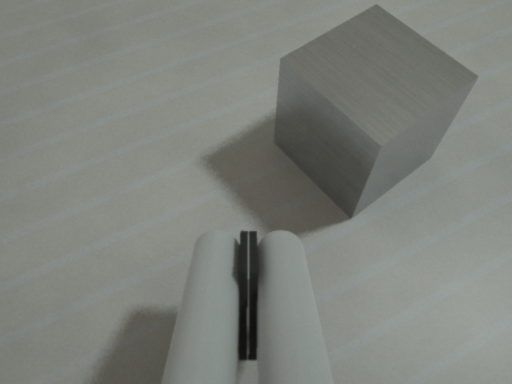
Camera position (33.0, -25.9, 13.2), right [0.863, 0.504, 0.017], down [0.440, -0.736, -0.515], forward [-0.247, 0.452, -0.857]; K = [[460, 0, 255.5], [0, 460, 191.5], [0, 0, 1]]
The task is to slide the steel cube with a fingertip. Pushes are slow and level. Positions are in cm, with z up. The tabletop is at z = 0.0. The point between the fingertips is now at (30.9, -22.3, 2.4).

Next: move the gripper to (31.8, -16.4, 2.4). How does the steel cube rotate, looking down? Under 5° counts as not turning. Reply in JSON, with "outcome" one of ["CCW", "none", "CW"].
{"outcome": "CCW"}
